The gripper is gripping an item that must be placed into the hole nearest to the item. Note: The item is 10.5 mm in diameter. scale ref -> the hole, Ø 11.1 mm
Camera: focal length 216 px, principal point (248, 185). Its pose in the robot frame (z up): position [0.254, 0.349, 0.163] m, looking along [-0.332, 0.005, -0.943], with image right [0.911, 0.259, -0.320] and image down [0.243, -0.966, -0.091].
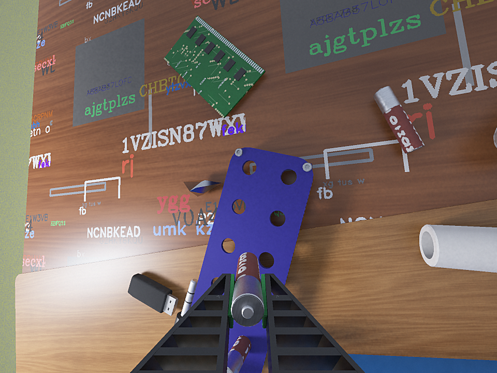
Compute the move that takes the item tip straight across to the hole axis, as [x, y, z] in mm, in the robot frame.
[2.0, -7.9, 0.0]
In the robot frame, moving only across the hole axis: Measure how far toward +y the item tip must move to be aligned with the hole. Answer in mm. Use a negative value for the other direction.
-7.9
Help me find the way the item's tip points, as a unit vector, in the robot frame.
[-0.33, 0.00, -0.94]
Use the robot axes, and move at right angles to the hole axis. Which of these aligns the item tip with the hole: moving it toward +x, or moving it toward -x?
+x
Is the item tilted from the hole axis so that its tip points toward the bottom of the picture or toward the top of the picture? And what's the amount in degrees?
Up, 5 deg
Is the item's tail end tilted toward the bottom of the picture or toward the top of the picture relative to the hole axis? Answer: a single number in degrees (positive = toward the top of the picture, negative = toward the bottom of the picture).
-5
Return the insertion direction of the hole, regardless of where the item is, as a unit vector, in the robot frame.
[0.00, 0.00, -1.00]
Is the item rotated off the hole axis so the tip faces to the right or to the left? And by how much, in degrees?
Left, 19 deg
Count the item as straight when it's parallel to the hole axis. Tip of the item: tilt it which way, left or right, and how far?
19° to the right
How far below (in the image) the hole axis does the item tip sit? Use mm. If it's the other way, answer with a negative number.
-8.2
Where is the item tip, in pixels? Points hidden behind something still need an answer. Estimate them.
(248, 262)
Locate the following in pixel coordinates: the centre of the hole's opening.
(266, 260)
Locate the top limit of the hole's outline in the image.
(266, 252)
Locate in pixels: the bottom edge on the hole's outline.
(266, 268)
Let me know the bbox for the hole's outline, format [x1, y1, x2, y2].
[258, 252, 274, 268]
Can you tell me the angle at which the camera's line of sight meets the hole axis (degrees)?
20 deg
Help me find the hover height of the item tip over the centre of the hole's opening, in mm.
39.3 mm
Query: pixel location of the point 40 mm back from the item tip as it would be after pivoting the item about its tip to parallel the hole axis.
(210, 290)
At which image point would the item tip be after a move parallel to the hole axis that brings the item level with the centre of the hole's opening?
(266, 248)
